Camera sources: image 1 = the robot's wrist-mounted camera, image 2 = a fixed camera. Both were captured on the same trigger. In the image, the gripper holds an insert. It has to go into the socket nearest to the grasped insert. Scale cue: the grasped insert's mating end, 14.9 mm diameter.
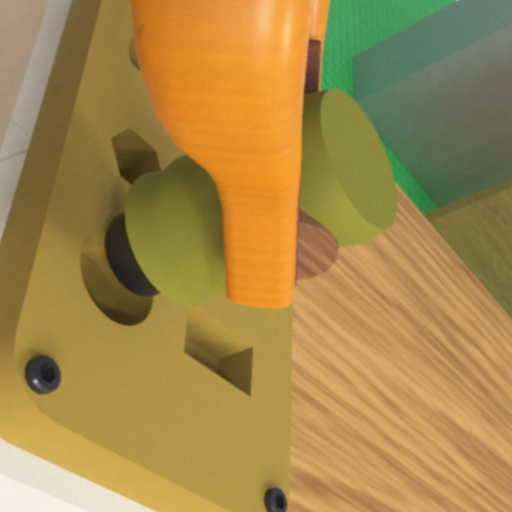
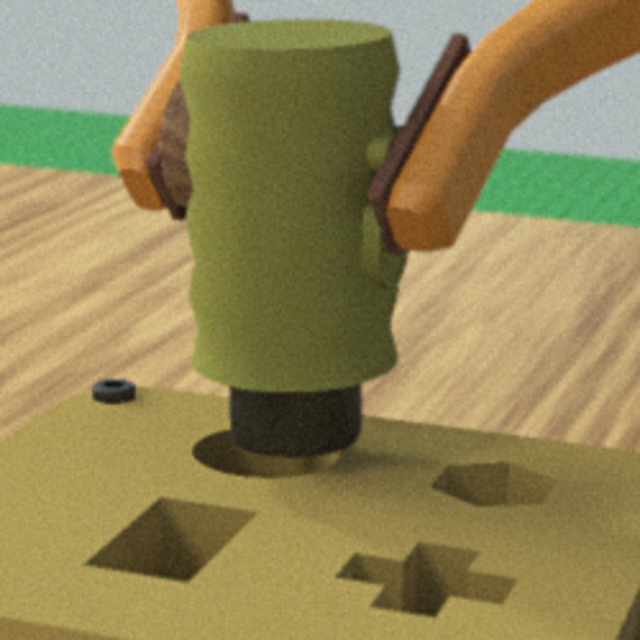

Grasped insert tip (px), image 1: [135, 256]
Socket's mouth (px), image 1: [118, 277]
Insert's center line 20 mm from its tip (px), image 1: [227, 216]
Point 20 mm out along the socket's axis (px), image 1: [210, 234]
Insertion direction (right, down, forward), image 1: [-0.81, 0.34, 0.49]
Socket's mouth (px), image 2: [265, 451]
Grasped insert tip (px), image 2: [296, 435]
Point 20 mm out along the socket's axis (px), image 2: [268, 281]
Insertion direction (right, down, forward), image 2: [-0.01, 0.90, 0.43]
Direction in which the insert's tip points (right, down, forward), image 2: [0.02, 0.90, 0.43]
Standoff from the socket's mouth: 0.26 cm
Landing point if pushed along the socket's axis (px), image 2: [295, 457]
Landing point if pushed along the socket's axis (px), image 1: [123, 261]
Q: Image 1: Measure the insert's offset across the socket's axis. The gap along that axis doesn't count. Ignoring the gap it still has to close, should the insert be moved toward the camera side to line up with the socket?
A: Yes
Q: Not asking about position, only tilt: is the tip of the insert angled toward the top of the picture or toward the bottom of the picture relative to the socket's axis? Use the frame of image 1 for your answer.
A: Up
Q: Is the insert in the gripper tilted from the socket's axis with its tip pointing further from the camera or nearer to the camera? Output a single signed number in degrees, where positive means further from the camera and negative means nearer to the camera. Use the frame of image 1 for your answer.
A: 1
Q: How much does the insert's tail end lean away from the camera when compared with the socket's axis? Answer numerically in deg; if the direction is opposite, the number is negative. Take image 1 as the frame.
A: -1
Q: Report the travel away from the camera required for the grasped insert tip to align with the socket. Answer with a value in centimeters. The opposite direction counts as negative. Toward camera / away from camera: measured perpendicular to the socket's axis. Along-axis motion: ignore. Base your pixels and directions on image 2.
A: 0.18
